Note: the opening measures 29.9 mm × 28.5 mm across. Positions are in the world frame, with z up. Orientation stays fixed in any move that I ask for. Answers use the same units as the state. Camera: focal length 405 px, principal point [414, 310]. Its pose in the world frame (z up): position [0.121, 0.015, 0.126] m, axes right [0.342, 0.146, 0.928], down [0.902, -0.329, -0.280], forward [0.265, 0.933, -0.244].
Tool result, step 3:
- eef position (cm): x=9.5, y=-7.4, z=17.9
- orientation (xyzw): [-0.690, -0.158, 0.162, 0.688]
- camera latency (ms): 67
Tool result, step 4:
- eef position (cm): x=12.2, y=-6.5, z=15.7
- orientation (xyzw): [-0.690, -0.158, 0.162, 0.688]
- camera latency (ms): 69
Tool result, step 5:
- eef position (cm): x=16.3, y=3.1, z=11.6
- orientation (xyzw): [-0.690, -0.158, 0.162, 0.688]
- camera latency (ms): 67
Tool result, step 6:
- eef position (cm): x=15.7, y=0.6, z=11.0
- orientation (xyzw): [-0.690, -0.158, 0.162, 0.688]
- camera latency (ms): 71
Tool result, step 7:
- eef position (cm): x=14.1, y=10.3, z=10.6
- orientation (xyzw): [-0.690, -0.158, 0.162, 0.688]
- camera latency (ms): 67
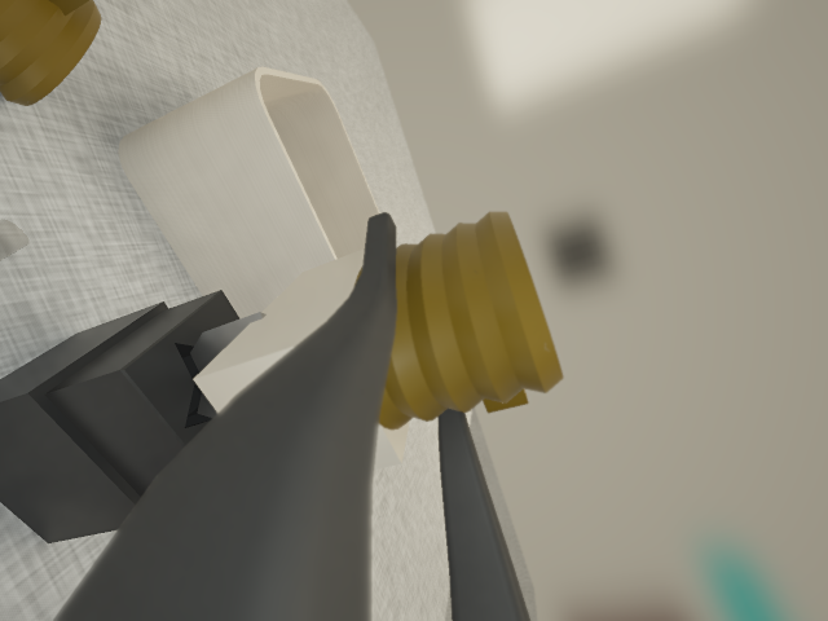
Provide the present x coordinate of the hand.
14.1 cm

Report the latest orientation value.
[-0.690, -0.158, 0.162, 0.688]

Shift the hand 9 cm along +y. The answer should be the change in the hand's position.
x=0.0, y=9.0, z=0.0

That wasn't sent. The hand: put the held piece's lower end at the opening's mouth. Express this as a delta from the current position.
x=0.0, y=0.0, z=-0.1
